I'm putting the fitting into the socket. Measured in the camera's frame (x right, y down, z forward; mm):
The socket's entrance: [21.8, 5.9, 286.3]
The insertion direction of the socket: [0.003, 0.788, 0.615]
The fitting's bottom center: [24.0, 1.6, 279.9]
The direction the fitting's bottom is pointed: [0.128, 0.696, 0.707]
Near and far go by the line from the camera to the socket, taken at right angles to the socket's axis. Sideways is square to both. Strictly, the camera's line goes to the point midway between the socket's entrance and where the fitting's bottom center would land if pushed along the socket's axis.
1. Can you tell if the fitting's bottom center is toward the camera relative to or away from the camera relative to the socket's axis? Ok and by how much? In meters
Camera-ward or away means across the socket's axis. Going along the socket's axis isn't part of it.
0.002 m toward
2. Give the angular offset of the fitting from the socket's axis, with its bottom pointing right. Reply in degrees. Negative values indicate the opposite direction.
+6
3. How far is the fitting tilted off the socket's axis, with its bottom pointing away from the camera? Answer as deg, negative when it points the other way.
+8
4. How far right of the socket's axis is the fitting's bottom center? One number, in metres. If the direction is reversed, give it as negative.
+0.002
